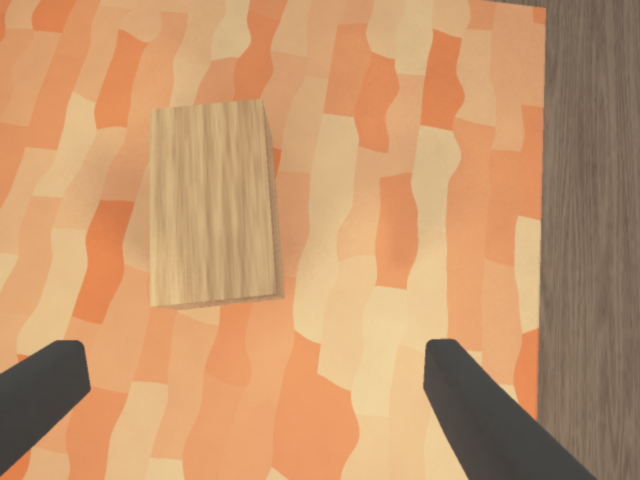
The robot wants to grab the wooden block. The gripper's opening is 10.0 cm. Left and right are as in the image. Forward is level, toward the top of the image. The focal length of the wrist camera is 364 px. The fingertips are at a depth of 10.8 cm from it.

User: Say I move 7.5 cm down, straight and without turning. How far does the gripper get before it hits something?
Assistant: About 7.0 cm

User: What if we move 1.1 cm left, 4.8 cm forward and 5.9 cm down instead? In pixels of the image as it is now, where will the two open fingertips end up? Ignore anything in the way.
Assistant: (156, 249) and (362, 248)

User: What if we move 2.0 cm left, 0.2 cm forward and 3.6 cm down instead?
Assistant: (95, 350) and (348, 349)

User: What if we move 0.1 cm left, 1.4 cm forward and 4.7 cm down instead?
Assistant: (158, 321) and (390, 320)

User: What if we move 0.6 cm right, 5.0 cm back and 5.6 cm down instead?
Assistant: (168, 479) and (408, 479)

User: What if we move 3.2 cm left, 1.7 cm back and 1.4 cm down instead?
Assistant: (6, 419) and (315, 418)
